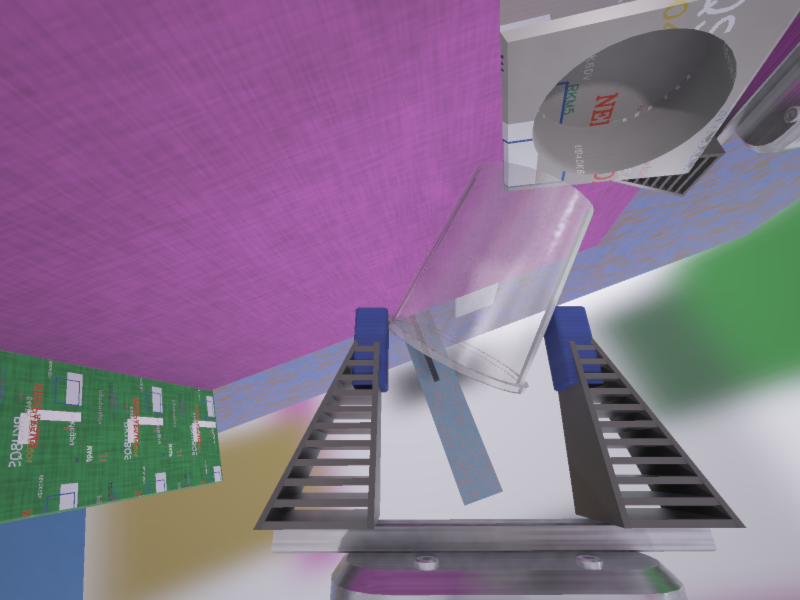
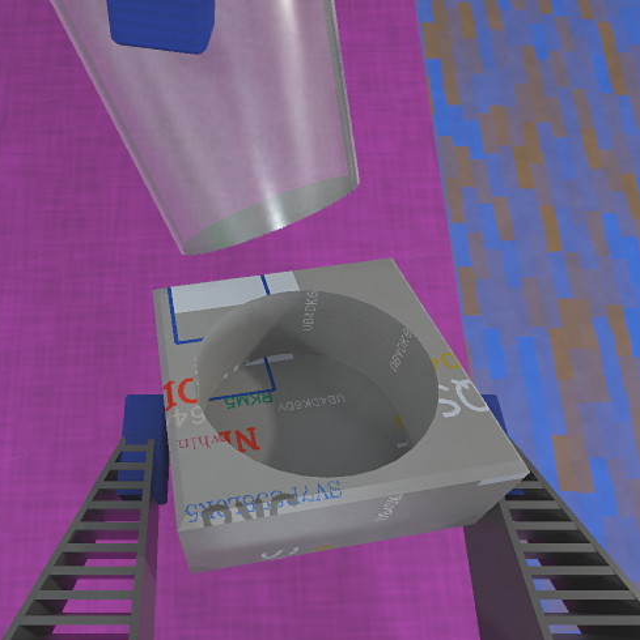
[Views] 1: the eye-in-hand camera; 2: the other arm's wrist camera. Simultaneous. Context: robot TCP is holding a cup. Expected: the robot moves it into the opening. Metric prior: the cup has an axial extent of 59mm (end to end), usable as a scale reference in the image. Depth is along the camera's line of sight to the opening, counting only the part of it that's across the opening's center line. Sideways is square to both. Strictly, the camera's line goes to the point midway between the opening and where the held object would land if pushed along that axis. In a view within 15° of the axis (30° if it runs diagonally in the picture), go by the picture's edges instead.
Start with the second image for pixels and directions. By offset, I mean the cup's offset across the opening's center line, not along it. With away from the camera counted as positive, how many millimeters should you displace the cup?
-24.0 mm
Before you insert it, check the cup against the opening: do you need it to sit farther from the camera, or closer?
Closer
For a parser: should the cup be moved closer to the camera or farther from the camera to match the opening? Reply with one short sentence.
It should be moved closer to the camera.
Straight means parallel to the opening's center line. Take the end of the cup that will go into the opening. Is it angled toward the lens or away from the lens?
Toward the lens
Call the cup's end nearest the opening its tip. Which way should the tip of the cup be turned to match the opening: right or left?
Left
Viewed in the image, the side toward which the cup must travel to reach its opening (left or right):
Right
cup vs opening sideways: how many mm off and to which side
13.5 mm, left
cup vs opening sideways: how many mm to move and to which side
13.5 mm, right
